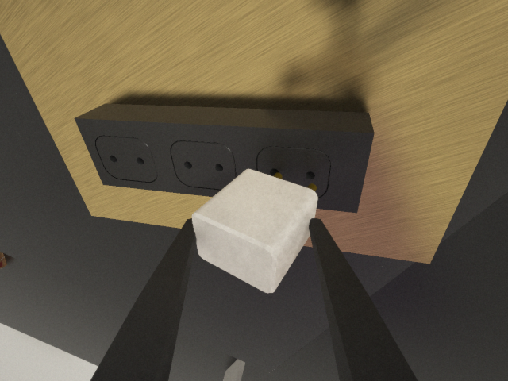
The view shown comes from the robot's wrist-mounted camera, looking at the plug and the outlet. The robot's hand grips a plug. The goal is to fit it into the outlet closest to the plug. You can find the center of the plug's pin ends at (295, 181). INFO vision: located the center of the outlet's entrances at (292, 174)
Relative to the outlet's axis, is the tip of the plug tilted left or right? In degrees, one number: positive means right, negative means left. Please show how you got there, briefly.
Tip at (295, 181)
50 mm back along its center line: (240, 243)
If it were straight, that would be at (279, 254)
The difference has a component of 40.5 px left
At about 2.65 px/mm, that's 40.5 / 2.65 = 15.3 mm
Its tail end leans asin(15.3 / 50) = 18° that way, so its tip points right
Answer: +18
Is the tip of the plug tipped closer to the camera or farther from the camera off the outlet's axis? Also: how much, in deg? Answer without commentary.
Closer, 3 degrees
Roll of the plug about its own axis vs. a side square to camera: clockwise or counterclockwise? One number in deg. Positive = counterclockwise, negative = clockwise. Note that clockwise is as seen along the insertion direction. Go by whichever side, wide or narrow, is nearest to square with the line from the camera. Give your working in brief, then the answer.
Across its tip, its midline runs from (275, 174) to (317, 188)
Square to the camera, that would run from (278, 166) to (312, 196)
So it's rolled about 29° counterclockwise
Answer: +29
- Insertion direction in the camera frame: [0.24, -0.57, 0.79]
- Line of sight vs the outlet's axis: 32 degrees
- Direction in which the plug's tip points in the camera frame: [0.53, -0.51, 0.68]
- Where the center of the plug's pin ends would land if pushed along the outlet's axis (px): (296, 174)
